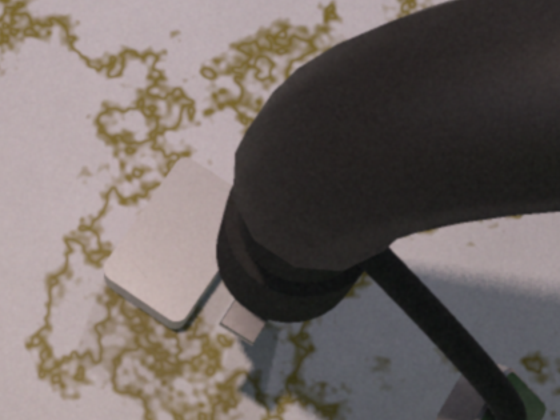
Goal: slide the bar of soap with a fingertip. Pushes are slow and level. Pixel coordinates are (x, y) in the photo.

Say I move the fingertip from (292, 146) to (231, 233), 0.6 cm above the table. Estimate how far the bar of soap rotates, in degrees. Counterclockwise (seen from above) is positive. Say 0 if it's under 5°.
-9
